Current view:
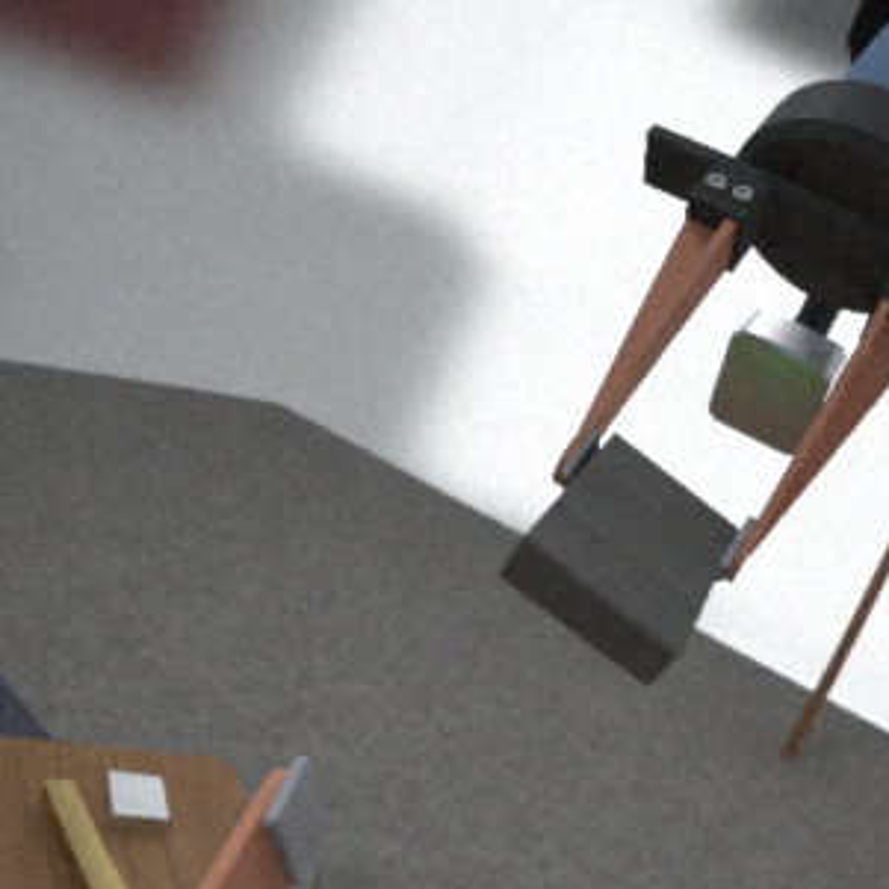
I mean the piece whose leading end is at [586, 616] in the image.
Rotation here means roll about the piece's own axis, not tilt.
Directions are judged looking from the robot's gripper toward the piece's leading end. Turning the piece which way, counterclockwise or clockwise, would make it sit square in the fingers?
Clockwise
